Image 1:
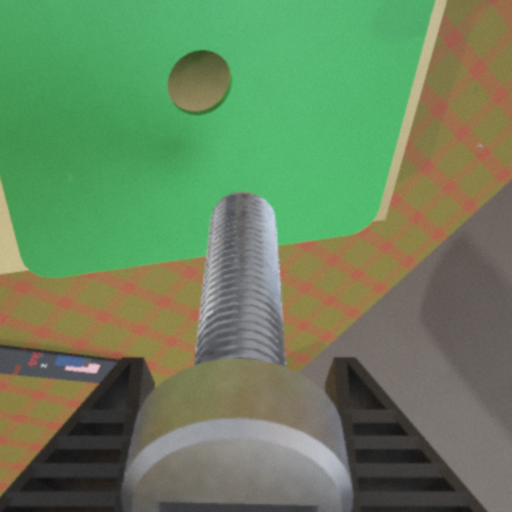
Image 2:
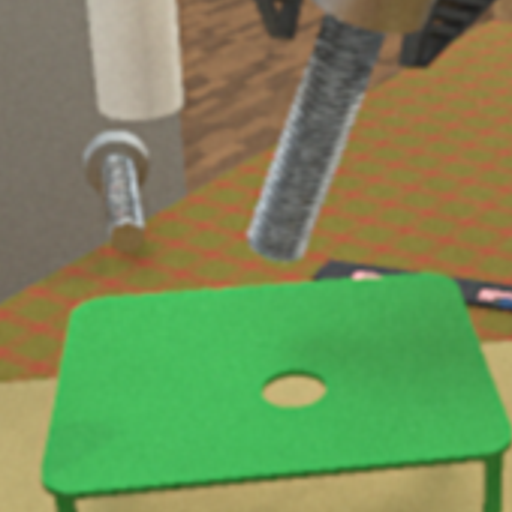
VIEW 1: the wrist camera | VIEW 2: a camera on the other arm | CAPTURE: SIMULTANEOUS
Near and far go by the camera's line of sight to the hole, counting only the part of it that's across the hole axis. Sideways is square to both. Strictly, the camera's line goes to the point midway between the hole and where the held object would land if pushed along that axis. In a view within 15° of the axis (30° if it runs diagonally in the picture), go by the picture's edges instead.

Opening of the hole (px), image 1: [200, 83]
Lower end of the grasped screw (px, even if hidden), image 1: [242, 220]
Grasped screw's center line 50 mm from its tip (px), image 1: [240, 339]
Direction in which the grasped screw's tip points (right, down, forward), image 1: [0.00, -0.59, 0.80]
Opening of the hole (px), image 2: [293, 387]
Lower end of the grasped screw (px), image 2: [275, 244]
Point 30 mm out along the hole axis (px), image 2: [288, 288]
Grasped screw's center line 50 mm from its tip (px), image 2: [331, 90]
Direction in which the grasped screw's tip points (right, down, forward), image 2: [-0.32, 0.78, 0.54]
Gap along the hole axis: 33.5 mm
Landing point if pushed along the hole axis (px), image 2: [281, 351]
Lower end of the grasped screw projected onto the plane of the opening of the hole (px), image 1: [207, 147]
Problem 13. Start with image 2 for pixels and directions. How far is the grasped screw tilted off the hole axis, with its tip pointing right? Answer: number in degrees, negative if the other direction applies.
-18
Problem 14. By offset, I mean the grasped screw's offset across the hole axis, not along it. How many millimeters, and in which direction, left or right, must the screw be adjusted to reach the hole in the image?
2.8 mm, right
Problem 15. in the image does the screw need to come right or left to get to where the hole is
right
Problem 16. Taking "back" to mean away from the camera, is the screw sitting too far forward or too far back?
too far back
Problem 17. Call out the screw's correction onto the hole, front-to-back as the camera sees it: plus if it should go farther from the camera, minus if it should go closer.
-18.0 mm
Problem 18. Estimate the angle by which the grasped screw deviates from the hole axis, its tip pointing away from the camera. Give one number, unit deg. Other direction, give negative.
+12
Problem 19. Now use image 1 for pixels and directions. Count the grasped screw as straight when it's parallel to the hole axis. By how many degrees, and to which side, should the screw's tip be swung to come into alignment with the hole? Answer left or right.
11 degrees, left
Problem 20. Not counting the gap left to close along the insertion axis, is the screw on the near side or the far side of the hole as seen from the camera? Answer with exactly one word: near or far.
far
